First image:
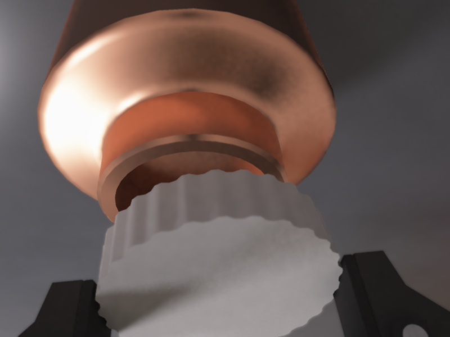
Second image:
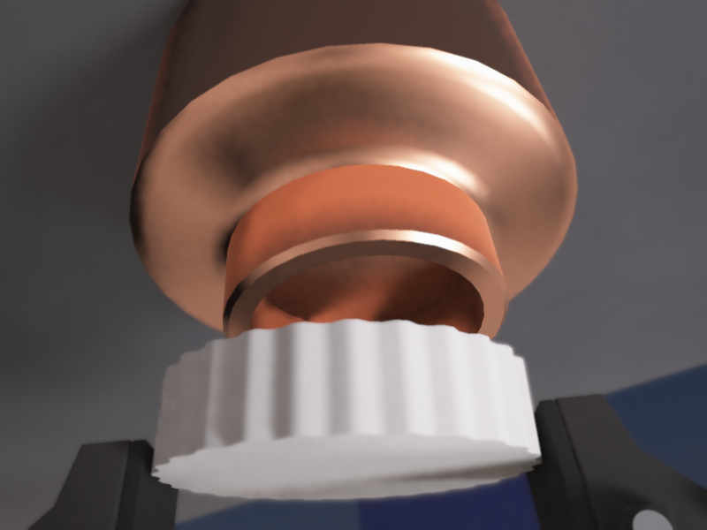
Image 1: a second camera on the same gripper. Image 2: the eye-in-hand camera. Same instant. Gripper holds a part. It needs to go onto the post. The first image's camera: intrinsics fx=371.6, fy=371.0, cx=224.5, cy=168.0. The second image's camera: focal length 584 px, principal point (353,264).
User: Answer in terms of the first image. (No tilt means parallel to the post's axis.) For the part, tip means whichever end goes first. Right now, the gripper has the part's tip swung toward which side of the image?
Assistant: Left
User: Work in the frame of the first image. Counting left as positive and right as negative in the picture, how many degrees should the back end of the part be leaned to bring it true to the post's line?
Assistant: 2.5°
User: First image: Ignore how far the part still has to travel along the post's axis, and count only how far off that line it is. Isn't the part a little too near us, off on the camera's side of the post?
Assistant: No
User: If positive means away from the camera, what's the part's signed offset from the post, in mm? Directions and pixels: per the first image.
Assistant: +3.7 mm
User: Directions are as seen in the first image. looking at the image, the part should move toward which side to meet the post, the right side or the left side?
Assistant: the left side
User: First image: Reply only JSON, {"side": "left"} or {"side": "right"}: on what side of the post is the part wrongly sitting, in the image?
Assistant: {"side": "right"}
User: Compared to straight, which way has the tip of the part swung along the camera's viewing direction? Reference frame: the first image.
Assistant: Away from the camera
